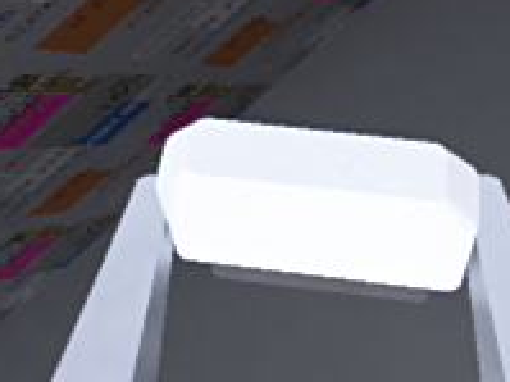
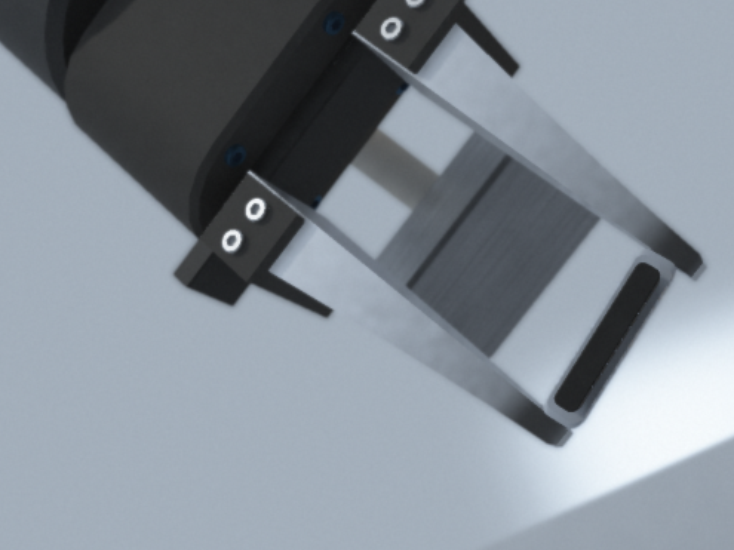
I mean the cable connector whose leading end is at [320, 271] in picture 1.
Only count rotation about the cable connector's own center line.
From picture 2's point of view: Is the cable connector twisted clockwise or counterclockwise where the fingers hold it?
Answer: Counterclockwise
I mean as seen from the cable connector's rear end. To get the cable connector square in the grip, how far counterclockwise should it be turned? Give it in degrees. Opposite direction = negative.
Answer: 6
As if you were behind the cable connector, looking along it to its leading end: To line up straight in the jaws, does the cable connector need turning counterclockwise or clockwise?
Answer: Counterclockwise
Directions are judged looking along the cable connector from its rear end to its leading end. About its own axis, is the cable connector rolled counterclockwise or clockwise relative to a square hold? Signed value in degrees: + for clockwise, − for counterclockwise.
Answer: 6
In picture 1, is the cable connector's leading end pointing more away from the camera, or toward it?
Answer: Away
